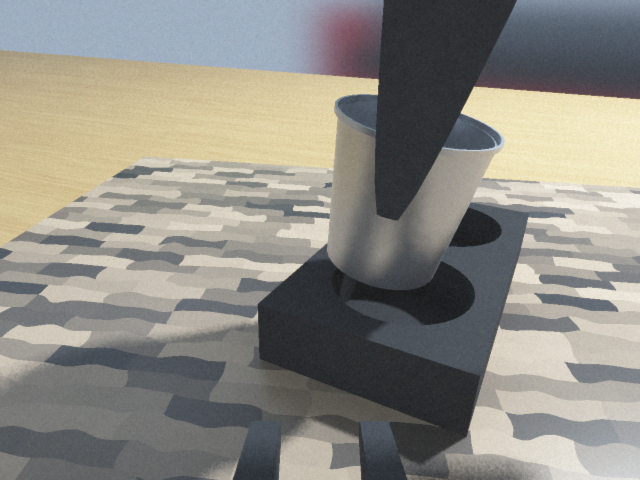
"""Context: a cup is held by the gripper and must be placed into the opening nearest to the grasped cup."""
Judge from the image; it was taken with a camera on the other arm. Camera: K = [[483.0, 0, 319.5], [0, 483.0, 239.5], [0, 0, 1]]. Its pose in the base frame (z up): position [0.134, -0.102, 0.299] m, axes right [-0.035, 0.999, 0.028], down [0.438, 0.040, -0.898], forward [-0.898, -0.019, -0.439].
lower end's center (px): (380, 257)
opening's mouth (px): (402, 283)
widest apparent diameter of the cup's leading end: 110 px
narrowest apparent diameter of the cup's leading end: 54 px
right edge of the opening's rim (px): (474, 291)
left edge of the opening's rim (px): (332, 275)
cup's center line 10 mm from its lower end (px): (386, 235)
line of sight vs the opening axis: 60°
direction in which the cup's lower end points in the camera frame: [-0.17, 0.85, 0.49]
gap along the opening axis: 10.3 mm
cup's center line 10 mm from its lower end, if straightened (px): (382, 234)
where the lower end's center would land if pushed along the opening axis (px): (378, 279)
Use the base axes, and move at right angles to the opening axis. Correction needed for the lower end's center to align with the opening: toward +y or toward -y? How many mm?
9.4 mm +y
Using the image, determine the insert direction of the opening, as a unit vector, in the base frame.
[0.00, 0.00, -1.00]
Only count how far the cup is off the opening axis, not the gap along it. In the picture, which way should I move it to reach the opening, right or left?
right
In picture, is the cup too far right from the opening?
No
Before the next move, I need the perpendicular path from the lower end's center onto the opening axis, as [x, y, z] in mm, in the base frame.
[2.1, 9.4, 0.0]
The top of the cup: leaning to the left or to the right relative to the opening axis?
right
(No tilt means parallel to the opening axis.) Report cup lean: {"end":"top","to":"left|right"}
{"end":"top","to":"right"}
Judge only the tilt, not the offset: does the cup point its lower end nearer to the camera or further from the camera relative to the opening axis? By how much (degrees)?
2° further
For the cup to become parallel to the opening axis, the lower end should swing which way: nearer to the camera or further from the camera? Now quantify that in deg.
2° nearer
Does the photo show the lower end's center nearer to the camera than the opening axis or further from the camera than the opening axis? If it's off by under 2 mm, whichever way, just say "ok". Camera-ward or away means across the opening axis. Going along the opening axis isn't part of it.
ok
